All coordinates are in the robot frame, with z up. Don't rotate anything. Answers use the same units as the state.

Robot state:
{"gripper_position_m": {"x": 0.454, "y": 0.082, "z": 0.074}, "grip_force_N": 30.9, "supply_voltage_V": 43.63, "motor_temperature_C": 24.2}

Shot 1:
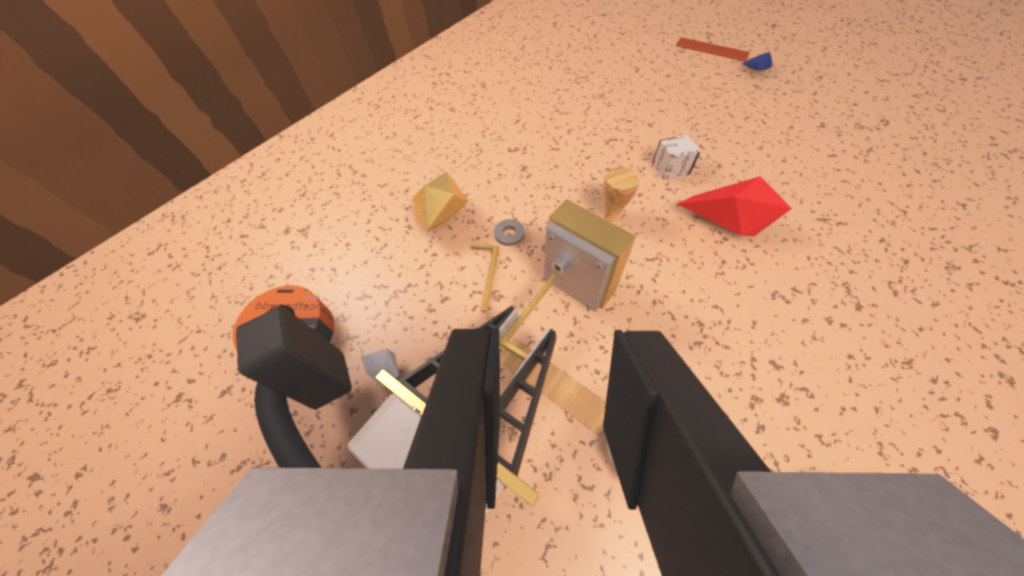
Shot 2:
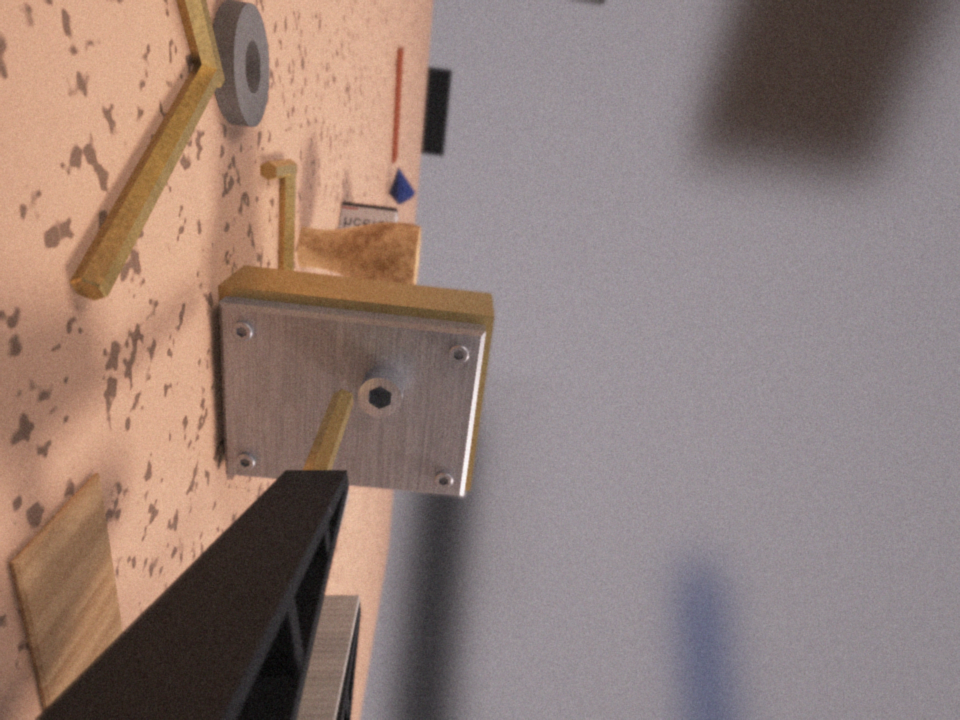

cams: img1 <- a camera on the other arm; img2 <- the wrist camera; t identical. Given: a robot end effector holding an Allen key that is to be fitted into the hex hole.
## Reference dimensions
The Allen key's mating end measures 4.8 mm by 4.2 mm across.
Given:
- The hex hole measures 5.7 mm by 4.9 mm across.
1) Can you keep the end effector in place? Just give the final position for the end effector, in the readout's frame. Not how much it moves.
{"x": 0.454, "y": 0.082, "z": 0.074}
